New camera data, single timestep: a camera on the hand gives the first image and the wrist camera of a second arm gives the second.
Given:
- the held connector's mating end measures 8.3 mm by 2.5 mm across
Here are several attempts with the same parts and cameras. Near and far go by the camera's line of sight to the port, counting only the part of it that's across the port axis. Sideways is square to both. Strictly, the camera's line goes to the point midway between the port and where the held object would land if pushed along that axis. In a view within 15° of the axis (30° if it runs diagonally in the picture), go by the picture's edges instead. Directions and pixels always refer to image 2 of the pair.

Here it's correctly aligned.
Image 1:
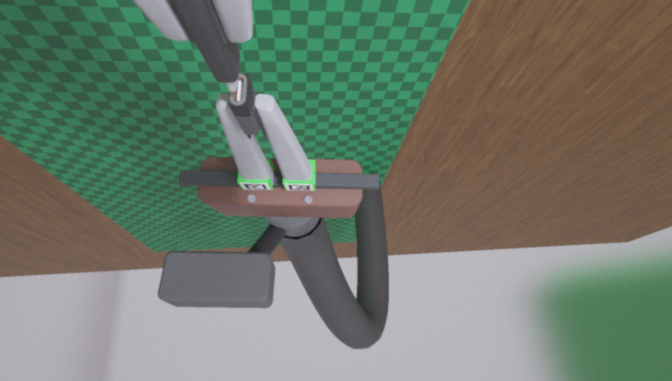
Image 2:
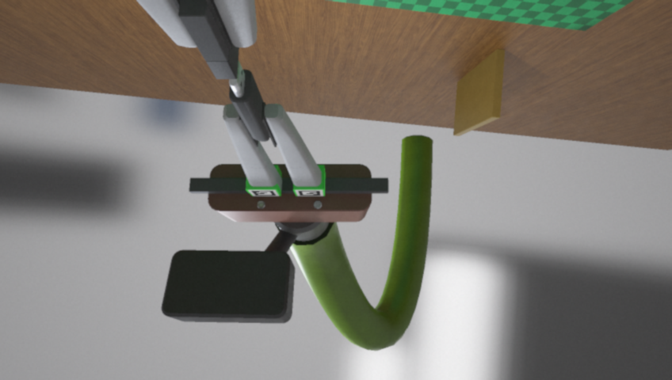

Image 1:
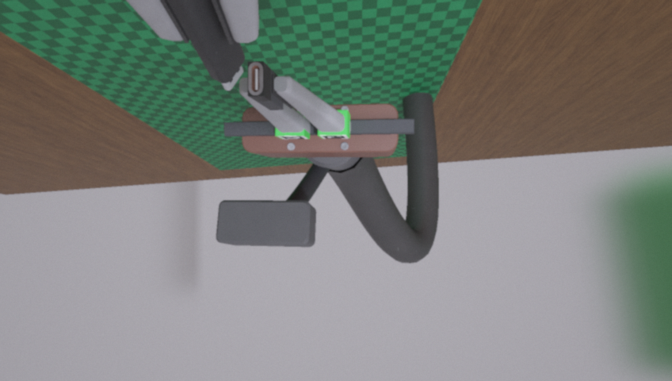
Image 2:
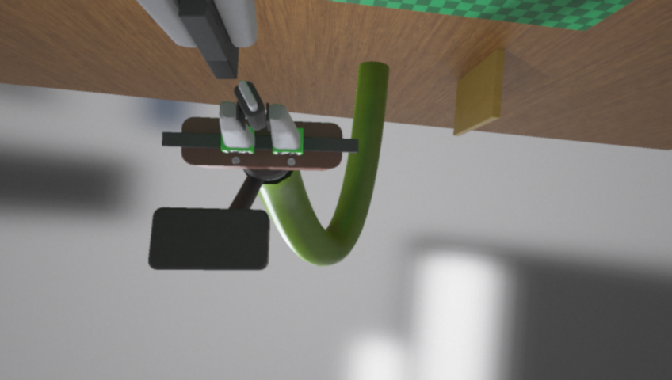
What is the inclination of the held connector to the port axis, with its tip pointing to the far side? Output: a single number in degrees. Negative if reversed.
-16.4

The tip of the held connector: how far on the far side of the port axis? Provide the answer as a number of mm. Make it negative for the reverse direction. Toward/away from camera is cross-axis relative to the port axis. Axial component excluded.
-4.1

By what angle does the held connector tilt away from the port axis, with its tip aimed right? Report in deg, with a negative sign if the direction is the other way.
1.5
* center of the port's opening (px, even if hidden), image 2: x=227, y=59
